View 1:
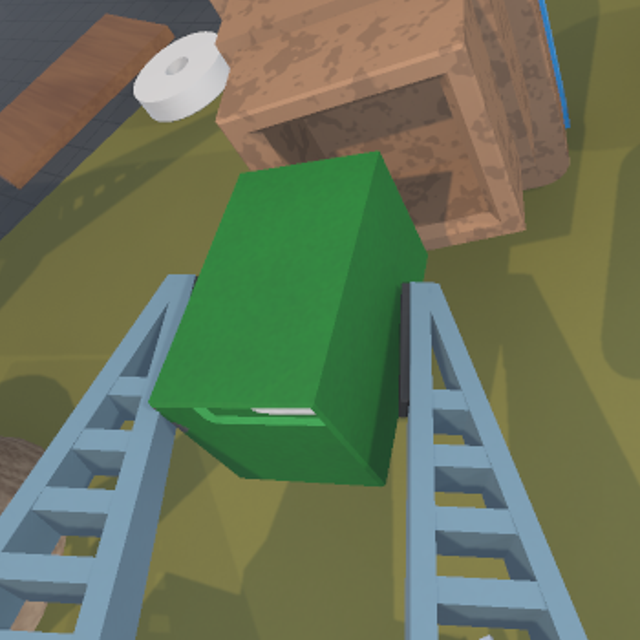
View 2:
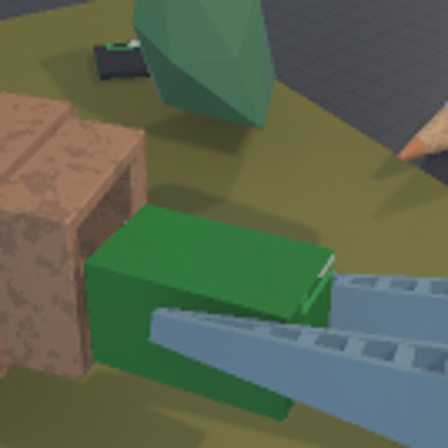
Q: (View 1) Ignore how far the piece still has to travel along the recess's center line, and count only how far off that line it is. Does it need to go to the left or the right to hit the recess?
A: right

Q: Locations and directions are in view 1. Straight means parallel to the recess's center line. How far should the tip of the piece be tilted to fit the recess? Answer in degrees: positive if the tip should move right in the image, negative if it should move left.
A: -7°

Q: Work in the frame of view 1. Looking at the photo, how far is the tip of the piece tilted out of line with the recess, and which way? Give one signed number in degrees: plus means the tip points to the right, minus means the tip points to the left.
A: 7°

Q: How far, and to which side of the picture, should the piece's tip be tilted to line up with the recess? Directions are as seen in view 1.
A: 7° to the left

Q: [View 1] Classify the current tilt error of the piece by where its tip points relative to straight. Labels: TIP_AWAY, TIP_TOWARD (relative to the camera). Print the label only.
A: TIP_TOWARD

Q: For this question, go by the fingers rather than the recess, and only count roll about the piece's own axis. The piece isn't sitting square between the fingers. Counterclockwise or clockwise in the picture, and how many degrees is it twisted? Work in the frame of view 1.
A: Counterclockwise, 22°

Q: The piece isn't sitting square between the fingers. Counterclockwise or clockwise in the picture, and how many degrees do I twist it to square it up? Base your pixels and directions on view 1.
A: Clockwise, 22°

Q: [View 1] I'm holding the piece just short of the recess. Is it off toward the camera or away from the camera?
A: It's off away from the camera.

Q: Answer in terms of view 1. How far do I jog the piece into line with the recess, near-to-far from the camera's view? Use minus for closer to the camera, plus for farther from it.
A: -3.6 mm
